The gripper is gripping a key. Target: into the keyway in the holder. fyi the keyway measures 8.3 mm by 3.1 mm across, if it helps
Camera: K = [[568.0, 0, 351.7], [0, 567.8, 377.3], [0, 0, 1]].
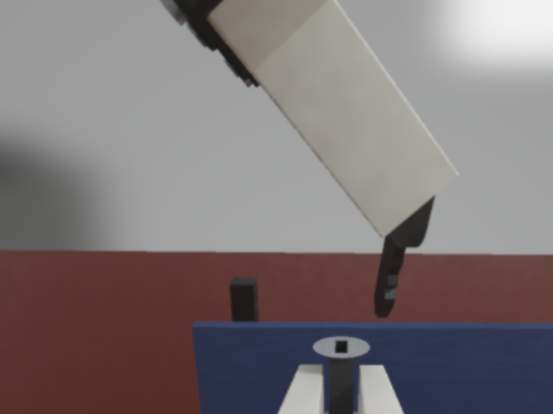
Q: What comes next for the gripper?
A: Swing the key's rear end 7° left and 13° to the far side, pivoting on its tip. Roll it 15° clockwise, as seen from its rear end. Shift the key 9.5 mm left and 4.9 mm to the near side. Then guide it straight in.
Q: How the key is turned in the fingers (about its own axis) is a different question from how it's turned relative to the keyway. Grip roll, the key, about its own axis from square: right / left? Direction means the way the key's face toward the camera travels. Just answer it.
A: right
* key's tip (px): (381, 315)
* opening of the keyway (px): (341, 346)
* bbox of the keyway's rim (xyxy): [334, 340, 348, 353]
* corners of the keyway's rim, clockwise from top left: (335, 340), (347, 340), (348, 353), (334, 353)
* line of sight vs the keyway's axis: 68°
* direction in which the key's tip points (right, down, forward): [-0.14, 0.78, 0.61]
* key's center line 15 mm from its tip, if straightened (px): (383, 254)
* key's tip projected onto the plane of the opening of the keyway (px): (380, 340)
